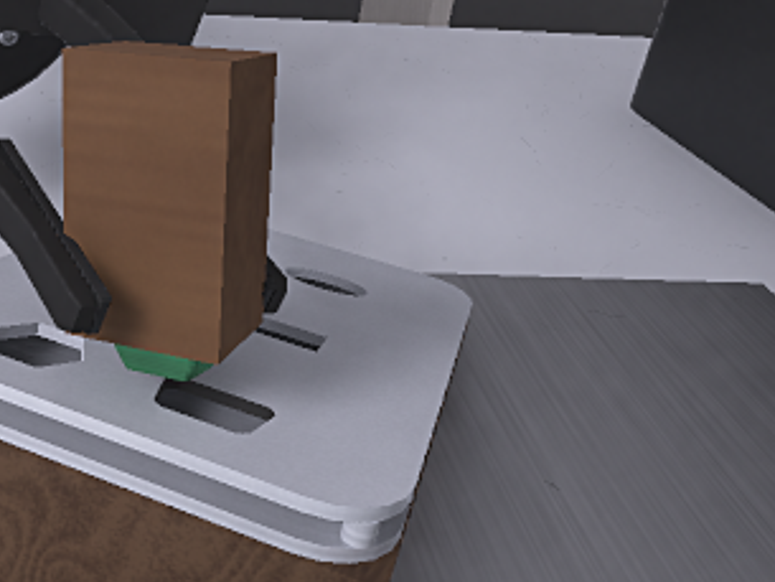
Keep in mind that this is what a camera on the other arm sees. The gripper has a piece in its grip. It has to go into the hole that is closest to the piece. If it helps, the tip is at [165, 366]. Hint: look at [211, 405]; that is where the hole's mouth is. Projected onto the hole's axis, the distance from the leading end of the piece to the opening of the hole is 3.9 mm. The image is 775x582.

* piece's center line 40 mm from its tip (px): [171, 113]
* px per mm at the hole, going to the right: 6.4
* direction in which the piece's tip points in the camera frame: [-0.04, 0.96, 0.27]
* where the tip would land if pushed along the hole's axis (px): [161, 388]

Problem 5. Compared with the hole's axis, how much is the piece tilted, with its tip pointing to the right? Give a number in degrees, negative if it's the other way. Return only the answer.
9

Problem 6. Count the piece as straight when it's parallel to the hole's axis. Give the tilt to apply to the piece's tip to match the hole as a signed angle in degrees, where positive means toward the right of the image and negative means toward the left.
-9°

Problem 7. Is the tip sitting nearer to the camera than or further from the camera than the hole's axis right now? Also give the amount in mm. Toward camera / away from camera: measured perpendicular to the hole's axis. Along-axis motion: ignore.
further, 2.2 mm

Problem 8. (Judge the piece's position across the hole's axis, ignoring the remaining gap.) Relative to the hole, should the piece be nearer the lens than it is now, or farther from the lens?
Nearer
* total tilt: 9°
